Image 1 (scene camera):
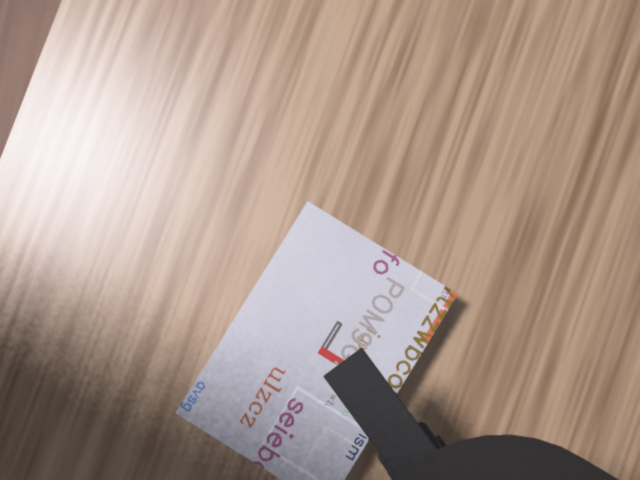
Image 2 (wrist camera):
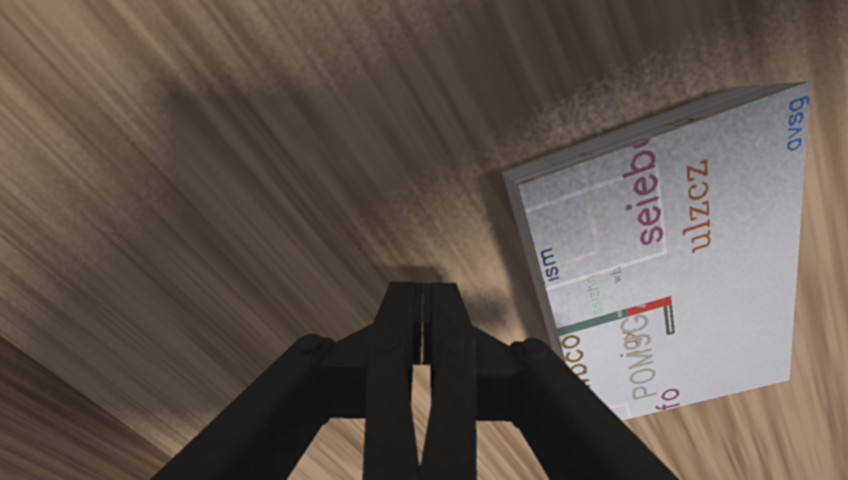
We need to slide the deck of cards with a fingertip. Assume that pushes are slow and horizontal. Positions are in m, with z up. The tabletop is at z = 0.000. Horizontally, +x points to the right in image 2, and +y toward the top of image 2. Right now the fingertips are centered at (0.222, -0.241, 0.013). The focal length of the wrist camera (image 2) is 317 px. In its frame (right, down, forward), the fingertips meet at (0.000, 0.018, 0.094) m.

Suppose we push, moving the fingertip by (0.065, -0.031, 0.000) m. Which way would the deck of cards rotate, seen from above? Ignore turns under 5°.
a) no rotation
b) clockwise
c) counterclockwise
c

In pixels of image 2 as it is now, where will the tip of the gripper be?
(618, 383)

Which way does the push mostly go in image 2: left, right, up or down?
right

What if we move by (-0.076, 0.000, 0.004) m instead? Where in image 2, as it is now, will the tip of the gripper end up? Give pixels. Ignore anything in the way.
(158, 308)
